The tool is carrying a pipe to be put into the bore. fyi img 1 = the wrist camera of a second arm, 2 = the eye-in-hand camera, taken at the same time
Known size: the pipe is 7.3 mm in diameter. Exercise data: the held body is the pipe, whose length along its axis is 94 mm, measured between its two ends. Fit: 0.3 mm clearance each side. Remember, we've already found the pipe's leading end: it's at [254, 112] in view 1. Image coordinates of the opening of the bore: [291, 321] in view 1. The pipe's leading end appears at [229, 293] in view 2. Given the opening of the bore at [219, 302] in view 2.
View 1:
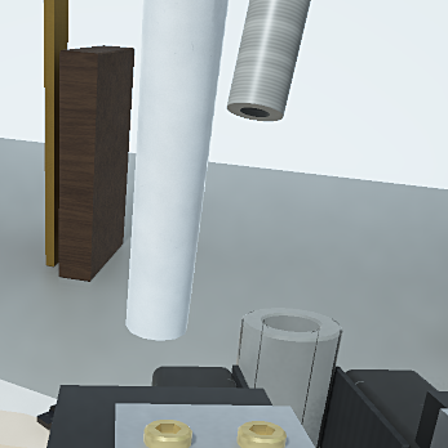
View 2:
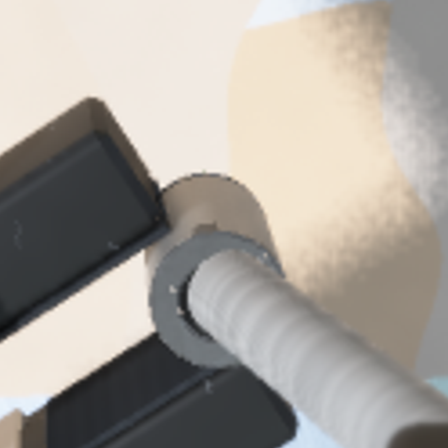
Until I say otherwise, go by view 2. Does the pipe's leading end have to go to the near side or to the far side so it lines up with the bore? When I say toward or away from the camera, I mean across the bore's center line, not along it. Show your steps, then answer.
View 2: tip at [229, 293], bore at [219, 302]
View 1: tip at [254, 112], bore at [291, 321]
Let g be the gap along the axis, d the offset away from view 2's camera, and s the offset to the right in view 2
s ≈ 1.0 mm
In view 2 it looks -0.6 mm out along the axis: 0.29 g + 0.96 d - 0.01 s = -0.6
In view 1 it looks 25.2 mm out along the axis: 0.95 g - 0.02 d + 0.3 s = 25.2
Solving: g = 26.0 mm, d = -8.5 mm
So: far side
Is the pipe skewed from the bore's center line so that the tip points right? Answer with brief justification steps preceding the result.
Tip at [229, 293]
30 mm back along its center line: [383, 415]
If it were straight, that would be at [257, 418]
The difference has a component of 125.2 px right
At about 14.5 px/mm, that's 125.2 / 14.5 = 8.6 mm
Its rear end leans asin(8.6 / 30) = 17° that way, so its tip points left
So: no
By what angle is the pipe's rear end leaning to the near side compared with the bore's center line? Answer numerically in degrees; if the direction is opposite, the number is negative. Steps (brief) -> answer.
Tip at [229, 293]
30 mm back along its center line: [383, 415]
If it were straight, that would be at [257, 418]
The difference has a component of 29.5 px to the far side
At about 13.62 px/mm, that's 29.5 / 13.62 = 2.2 mm
Its rear end leans asin(2.2 / 30) = 4° that way, so its tip points to the near side
So: -4
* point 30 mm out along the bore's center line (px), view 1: [330, 76]
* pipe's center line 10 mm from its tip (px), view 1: [274, 24]
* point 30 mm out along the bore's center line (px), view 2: [241, 407]
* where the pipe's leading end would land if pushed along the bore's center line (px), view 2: [211, 215]
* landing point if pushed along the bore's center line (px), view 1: [232, 311]
